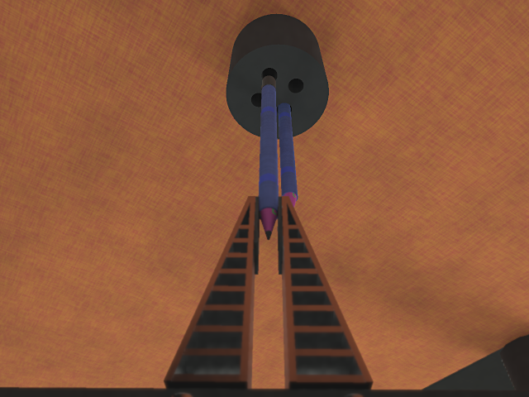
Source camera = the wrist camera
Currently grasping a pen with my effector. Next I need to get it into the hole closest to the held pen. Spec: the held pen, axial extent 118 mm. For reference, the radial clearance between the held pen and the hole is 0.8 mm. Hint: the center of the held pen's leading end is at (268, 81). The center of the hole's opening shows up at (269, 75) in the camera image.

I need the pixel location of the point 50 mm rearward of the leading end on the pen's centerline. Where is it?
(268, 129)
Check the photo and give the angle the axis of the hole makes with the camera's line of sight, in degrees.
24°
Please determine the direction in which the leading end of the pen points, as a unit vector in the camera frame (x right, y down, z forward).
[0.01, -0.65, 0.76]
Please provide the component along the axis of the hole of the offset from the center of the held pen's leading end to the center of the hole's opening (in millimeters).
11.5 mm
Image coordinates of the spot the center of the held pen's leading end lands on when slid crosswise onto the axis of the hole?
(269, 84)
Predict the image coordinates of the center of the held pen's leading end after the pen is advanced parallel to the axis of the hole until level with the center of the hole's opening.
(268, 72)
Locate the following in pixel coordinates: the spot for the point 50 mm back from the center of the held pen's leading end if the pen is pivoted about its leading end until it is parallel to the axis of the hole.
(269, 129)
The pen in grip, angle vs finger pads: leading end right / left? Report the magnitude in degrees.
0°
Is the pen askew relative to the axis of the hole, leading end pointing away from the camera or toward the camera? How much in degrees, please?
0°
